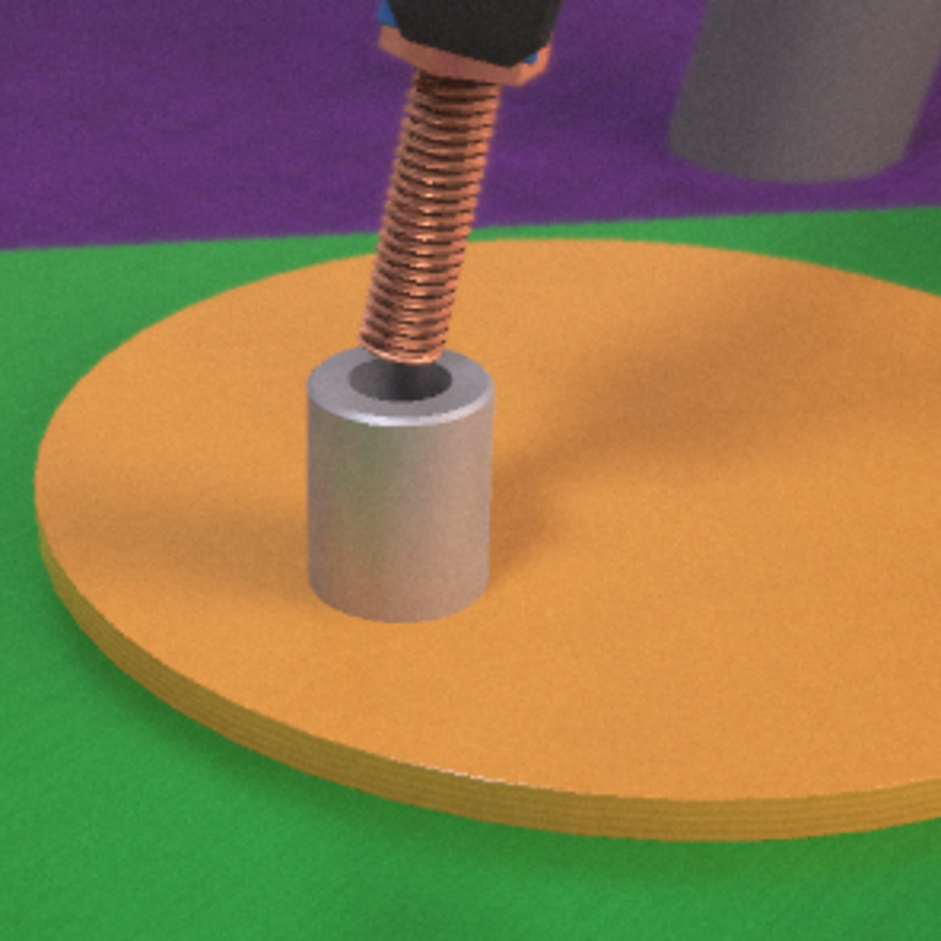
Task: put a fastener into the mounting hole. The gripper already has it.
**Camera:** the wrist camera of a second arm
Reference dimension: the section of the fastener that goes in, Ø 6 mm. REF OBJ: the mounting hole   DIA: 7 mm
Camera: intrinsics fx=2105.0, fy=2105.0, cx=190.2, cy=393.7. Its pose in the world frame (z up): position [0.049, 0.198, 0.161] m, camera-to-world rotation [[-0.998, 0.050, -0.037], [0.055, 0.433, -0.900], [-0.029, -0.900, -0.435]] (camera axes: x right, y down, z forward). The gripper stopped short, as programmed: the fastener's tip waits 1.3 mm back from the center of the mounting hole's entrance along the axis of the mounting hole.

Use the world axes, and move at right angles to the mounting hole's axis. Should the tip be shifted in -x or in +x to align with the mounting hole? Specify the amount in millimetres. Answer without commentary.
0 mm
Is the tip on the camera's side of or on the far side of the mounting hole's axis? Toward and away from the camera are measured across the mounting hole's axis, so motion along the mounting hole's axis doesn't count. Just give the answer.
Far side
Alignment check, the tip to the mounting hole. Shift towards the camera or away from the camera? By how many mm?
Towards, 2 mm
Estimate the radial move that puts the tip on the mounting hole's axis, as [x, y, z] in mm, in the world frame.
[0.3, 2.2, 0.0]
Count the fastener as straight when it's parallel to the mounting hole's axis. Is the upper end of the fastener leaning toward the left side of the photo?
No
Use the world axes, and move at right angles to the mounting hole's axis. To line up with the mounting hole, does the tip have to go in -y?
No
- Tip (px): (399, 347)
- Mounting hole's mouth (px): (400, 378)
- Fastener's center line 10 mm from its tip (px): (429, 208)
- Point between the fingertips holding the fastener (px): (451, 19)
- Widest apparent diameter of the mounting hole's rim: 105 px
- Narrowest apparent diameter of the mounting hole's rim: 45 px
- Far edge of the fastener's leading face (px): (399, 330)
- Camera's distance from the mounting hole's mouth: 14.0 cm
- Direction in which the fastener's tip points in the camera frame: [-0.15, 0.89, 0.42]
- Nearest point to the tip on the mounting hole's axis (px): (400, 361)
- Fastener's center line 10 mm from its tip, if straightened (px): (401, 207)
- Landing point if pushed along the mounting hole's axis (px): (399, 364)
